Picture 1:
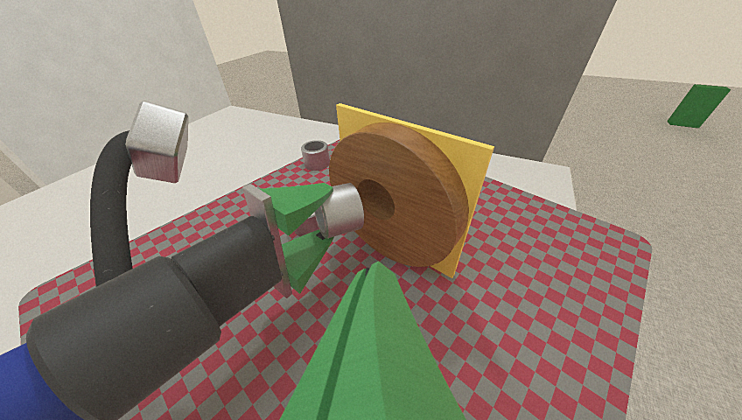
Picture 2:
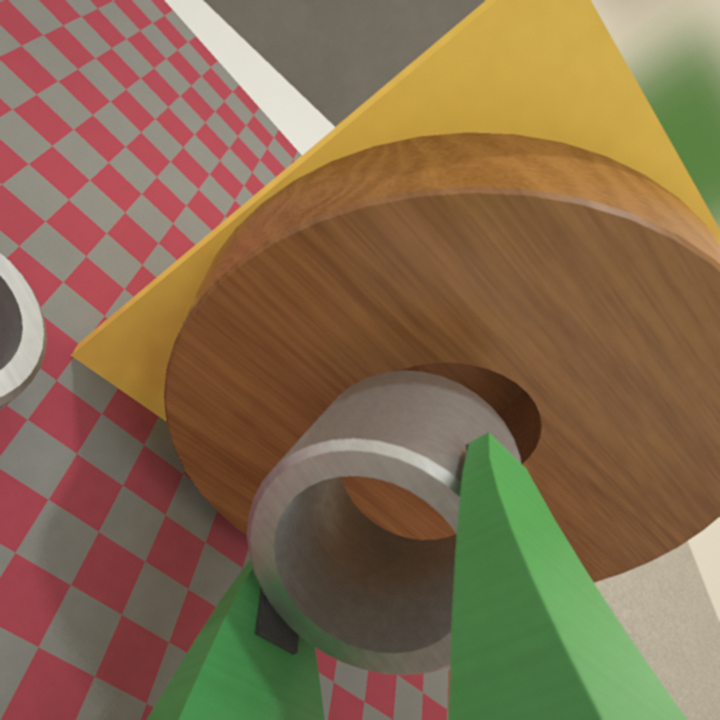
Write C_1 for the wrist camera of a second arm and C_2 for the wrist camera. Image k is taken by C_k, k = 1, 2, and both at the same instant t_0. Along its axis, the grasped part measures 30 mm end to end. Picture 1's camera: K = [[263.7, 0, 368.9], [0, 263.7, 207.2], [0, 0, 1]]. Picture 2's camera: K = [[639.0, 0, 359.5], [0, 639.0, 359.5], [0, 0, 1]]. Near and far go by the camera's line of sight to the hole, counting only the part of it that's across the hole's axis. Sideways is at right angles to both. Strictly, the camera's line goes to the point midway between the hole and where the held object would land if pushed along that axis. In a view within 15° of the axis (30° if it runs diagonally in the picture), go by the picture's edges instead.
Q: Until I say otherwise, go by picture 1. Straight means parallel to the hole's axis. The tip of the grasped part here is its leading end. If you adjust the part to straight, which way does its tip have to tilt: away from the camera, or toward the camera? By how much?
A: Away from the camera, 12.5 degrees
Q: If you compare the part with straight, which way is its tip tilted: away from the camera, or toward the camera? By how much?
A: Toward the camera, 12.5 degrees
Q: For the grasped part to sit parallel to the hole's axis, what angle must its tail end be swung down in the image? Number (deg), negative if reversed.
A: 23.4
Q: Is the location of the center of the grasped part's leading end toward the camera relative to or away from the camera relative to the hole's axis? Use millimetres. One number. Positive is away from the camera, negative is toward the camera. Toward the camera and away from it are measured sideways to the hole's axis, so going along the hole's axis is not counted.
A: 6.2
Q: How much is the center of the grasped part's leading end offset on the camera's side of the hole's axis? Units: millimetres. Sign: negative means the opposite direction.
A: -6.2
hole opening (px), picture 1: (375, 200)
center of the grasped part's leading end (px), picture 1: (354, 206)
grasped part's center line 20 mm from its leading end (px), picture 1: (331, 211)
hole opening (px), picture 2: (444, 432)
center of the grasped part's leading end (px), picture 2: (413, 470)
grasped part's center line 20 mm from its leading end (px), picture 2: (386, 529)
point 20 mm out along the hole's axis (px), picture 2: (445, 511)
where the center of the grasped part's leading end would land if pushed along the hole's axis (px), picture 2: (415, 407)
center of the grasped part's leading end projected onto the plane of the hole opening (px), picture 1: (366, 196)
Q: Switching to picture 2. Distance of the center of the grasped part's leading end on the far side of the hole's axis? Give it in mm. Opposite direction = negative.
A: -7.5
